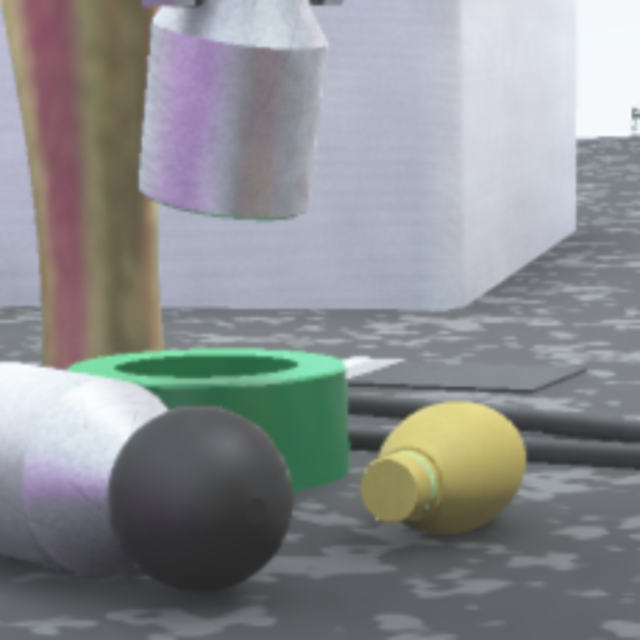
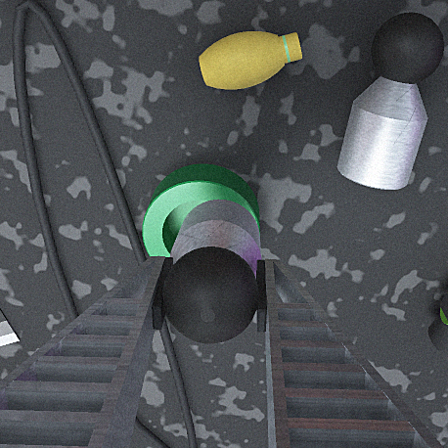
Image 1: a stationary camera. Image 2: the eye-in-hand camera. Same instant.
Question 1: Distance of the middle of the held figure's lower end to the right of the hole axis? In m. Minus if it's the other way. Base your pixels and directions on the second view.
0.006
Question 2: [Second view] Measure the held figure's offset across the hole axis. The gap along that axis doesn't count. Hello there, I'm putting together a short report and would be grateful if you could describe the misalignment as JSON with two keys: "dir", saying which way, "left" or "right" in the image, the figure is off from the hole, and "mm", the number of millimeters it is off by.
{"dir": "right", "mm": 6}
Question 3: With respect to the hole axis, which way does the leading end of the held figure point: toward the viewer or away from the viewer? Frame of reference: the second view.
away
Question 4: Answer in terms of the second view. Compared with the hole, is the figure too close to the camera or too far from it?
Too close
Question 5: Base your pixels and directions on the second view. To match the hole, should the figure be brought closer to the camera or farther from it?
Farther
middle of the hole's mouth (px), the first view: [206, 365]
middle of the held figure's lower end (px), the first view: [223, 200]
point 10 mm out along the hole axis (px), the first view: [203, 290]
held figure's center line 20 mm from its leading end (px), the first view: [239, 39]
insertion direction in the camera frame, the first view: [0.01, 0.96, 0.29]
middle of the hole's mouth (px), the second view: [201, 235]
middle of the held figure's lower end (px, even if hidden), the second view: [219, 237]
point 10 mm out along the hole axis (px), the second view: [198, 251]
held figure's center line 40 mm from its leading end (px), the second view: [210, 297]
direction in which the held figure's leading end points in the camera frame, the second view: [0.00, -0.24, 0.97]
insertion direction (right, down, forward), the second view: [0.01, -0.42, 0.91]
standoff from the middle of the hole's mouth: 0.022 m
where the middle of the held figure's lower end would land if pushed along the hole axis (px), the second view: [223, 202]
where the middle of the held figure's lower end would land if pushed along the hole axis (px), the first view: [230, 378]
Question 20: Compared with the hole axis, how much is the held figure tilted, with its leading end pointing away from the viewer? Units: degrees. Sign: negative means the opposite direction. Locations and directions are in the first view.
8
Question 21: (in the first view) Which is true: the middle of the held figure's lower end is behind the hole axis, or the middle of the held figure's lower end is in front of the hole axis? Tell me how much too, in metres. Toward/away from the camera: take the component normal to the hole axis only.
in front, 0.013 m
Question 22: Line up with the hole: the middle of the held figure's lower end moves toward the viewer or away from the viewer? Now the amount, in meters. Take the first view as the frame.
away, 0.013 m
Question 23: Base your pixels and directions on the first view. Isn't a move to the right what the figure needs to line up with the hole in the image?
No
